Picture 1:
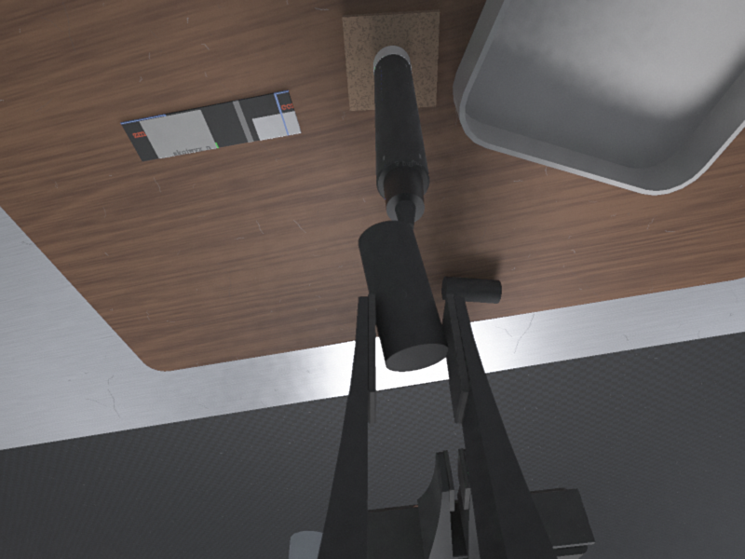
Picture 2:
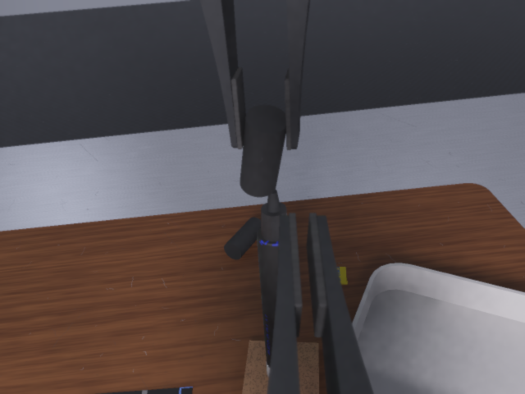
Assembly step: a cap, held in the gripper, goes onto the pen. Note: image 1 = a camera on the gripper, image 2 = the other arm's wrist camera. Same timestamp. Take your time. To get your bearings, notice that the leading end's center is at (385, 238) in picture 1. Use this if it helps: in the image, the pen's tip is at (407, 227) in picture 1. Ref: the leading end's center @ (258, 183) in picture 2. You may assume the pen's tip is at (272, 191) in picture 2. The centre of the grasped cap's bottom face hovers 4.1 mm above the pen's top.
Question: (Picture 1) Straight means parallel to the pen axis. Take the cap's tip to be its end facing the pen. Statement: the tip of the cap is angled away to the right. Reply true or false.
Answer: false
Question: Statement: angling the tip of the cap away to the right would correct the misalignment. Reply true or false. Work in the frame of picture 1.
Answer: true
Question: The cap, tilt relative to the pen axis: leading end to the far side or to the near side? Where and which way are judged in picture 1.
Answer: near side
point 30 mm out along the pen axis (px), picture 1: (414, 304)
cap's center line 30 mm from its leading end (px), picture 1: (410, 334)
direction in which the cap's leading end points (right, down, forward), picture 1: [-0.19, -0.83, 0.53]
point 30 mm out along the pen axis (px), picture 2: (269, 128)
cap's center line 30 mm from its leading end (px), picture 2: (265, 131)
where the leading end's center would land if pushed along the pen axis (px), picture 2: (258, 191)
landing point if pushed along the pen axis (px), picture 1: (385, 229)
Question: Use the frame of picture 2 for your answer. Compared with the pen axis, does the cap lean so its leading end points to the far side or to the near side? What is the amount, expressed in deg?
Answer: far side, 16°
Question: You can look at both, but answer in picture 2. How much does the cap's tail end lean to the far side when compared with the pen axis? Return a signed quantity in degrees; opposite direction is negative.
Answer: -16
